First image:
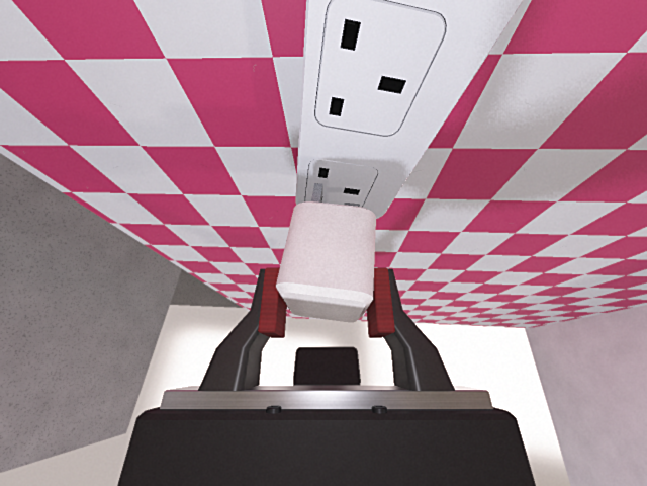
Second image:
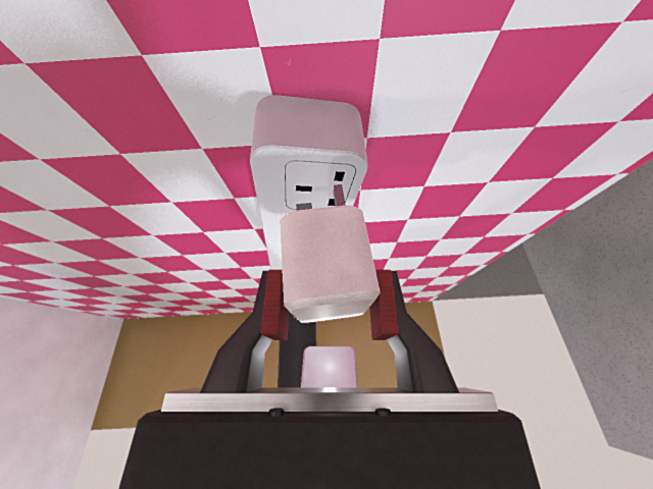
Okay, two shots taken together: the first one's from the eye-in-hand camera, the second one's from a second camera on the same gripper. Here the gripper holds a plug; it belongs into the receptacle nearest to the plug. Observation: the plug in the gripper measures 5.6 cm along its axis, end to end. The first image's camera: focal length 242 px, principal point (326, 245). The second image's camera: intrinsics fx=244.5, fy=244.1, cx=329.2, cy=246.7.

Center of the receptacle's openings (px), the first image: (338, 189)
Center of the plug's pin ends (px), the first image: (337, 203)
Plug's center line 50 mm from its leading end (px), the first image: (325, 295)
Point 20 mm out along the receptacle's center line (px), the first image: (336, 221)
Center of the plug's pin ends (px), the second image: (318, 203)
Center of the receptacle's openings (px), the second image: (318, 189)
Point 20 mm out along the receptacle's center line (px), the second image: (319, 221)
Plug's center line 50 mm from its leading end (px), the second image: (330, 298)
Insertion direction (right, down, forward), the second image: [-0.05, -0.91, 0.42]
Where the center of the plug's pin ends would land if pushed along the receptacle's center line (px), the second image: (318, 189)
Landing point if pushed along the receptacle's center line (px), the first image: (338, 189)
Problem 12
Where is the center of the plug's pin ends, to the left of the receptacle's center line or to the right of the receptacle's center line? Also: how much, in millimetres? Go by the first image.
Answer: 0.0 mm
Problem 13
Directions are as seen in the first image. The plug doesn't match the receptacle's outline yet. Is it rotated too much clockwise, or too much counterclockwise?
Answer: It's rotated too much counterclockwise.
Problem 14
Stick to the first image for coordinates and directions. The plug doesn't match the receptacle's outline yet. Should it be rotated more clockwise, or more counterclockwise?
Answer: It should be rotated more clockwise.
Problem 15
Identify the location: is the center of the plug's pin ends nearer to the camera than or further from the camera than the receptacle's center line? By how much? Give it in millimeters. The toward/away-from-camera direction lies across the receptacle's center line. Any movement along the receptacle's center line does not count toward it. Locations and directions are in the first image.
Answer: 0.0 mm
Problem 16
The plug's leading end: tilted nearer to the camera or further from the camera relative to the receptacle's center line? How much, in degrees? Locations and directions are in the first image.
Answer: Further, 1 deg
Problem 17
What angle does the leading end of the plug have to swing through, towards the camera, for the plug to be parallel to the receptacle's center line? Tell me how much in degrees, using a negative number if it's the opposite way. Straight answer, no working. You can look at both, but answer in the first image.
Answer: 1
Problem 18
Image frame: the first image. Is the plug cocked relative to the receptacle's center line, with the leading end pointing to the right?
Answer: Yes
